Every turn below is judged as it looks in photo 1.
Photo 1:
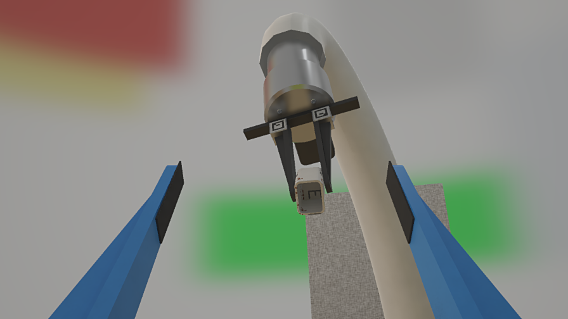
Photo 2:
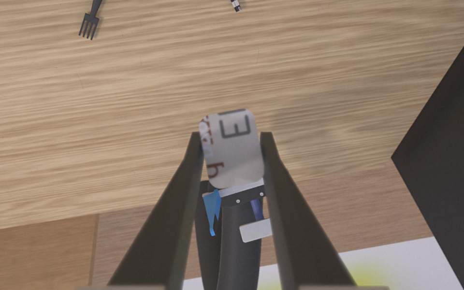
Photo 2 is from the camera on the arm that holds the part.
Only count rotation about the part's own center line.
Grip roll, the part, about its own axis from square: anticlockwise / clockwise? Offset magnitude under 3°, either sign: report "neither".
Clockwise

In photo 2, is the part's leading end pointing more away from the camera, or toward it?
Away

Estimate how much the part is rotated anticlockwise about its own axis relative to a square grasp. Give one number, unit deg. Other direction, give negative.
-10.6
